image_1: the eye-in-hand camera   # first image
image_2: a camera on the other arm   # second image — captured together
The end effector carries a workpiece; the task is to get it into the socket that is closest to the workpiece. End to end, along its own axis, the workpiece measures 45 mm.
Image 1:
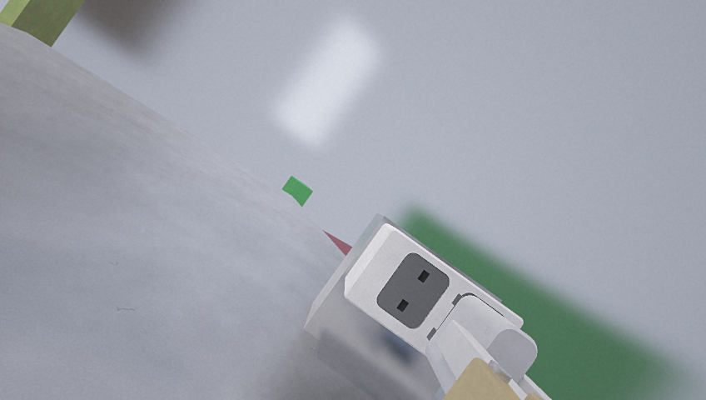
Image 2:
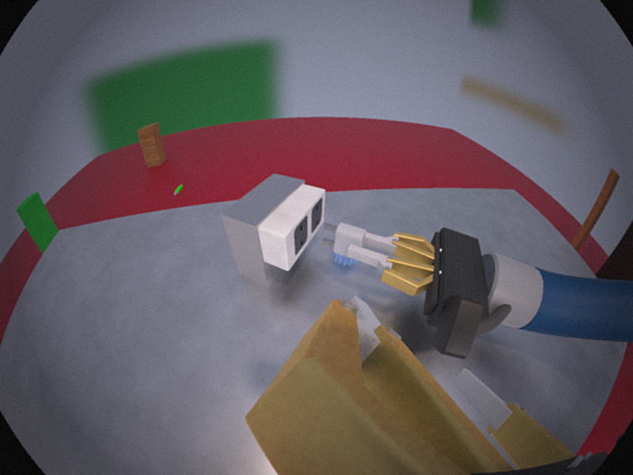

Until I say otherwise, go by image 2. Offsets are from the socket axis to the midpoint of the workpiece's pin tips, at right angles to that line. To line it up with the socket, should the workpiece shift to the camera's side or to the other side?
the camera's side
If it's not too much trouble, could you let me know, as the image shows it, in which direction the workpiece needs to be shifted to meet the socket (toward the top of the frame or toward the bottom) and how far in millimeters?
Toward the bottom of the frame, 10.0 mm
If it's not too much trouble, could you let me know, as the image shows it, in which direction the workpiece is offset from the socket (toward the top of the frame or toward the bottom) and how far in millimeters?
Toward the top of the frame, 10.0 mm
